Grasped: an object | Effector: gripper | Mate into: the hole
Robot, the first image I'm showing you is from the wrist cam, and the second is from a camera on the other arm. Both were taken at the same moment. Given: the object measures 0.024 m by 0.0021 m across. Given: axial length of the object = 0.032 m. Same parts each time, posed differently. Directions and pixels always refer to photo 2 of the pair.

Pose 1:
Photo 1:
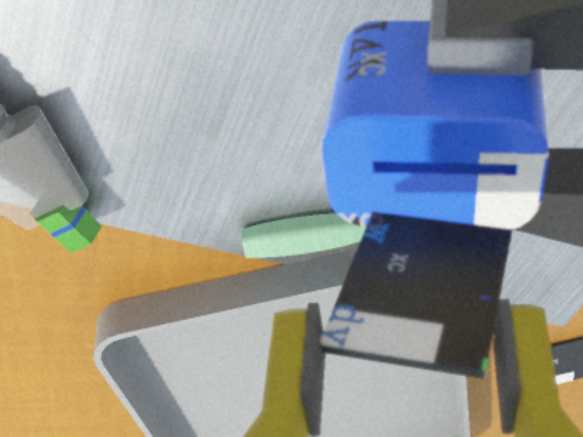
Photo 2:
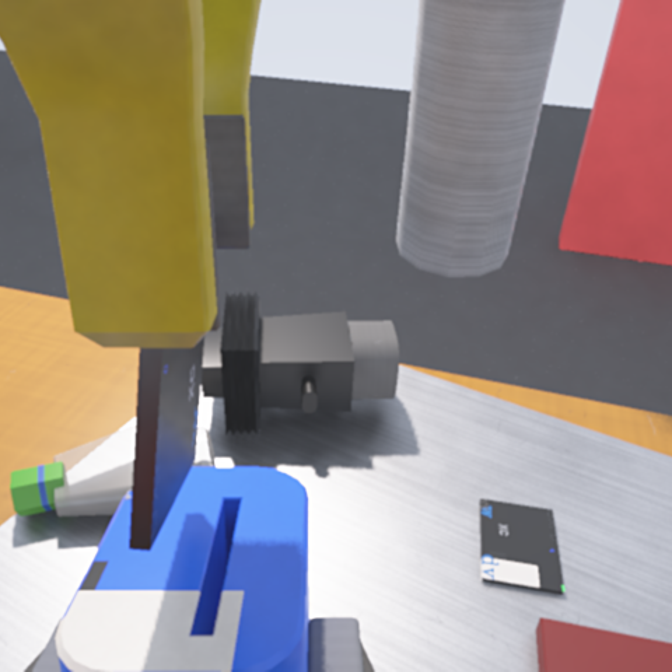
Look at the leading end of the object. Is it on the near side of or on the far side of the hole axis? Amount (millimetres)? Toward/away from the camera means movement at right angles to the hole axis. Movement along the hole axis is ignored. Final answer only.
1.4 mm to the far side

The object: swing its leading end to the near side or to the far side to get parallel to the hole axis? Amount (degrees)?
7° to the far side

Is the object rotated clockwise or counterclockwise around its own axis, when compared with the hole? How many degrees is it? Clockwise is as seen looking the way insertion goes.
0°

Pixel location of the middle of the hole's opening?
(219, 556)

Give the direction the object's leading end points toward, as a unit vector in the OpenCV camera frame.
[-0.10, 0.98, 0.18]

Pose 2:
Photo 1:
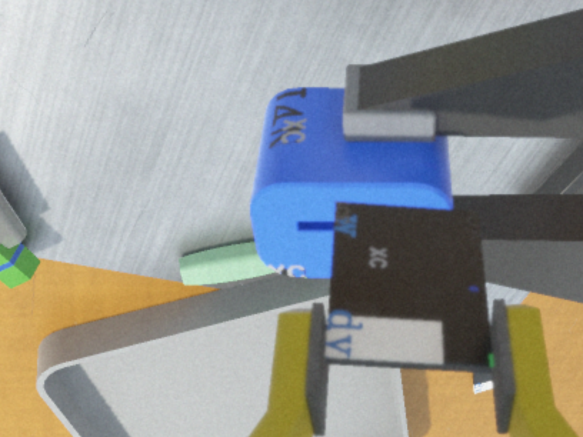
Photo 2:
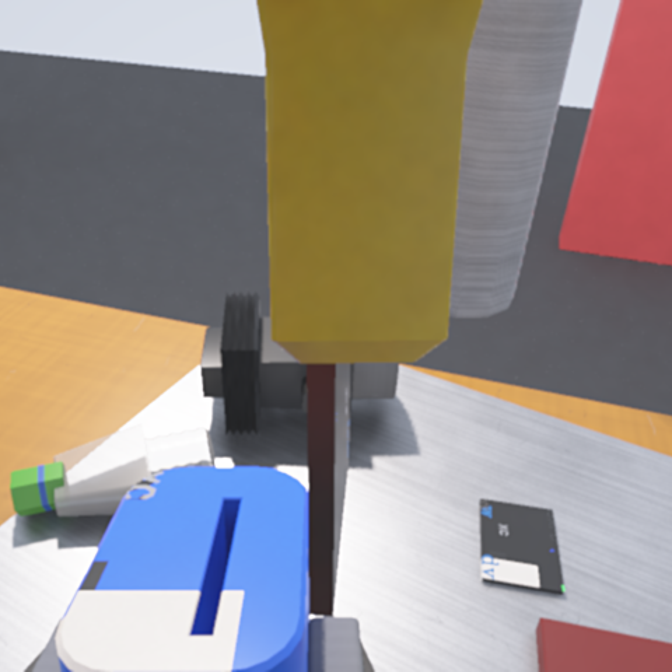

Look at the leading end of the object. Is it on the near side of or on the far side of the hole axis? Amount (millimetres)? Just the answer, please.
9.2 mm to the near side

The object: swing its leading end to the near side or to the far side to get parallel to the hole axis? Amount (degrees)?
0°

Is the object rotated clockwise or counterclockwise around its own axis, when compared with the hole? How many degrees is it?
5° clockwise

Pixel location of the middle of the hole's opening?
(219, 556)

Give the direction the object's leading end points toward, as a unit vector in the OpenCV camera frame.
[0.00, 0.95, 0.32]
